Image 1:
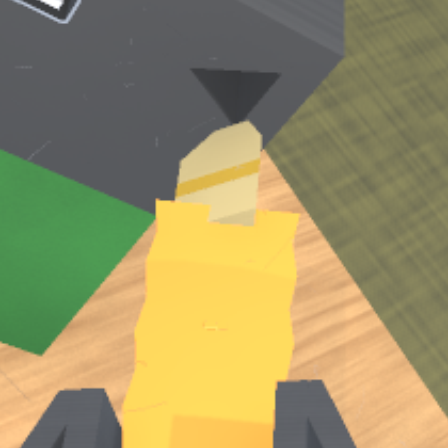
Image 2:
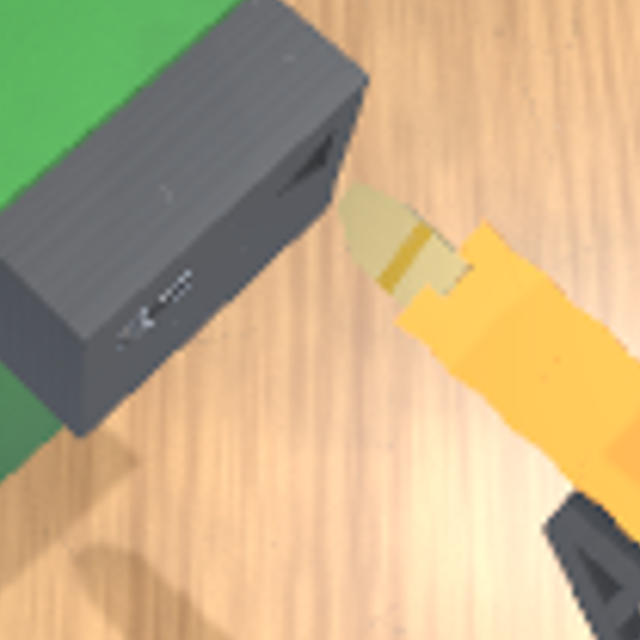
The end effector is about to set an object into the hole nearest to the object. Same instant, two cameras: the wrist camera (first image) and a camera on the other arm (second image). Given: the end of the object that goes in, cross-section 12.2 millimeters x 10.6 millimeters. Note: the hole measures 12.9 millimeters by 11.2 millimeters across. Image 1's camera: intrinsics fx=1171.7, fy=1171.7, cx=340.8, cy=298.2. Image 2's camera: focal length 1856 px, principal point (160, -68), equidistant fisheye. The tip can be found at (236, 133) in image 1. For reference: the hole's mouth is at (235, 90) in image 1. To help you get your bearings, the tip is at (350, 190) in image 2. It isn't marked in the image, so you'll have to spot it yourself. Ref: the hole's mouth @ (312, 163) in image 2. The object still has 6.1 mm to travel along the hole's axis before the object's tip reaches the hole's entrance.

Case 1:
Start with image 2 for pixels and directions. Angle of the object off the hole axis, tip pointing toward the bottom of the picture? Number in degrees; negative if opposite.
-1
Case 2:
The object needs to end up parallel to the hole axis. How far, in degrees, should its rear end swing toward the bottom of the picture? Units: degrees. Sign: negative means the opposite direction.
-1
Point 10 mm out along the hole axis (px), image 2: (366, 210)
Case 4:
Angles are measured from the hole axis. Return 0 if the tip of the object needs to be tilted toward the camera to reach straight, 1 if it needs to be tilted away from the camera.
0
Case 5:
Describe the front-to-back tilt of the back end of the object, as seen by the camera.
Leaning toward the camera
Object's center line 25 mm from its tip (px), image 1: (222, 265)
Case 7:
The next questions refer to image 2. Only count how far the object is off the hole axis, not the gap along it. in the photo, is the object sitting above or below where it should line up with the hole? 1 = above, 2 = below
1
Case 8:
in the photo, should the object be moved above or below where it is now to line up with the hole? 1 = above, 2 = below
2
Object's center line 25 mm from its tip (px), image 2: (483, 309)
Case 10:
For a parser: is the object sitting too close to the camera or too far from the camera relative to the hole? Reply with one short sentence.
It is too far from the camera.
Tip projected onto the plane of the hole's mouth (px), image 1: (238, 103)
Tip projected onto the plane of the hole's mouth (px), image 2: (318, 161)
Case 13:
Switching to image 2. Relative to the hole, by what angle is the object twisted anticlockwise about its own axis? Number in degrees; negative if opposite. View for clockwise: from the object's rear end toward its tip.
+27
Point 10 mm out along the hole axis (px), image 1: (231, 140)
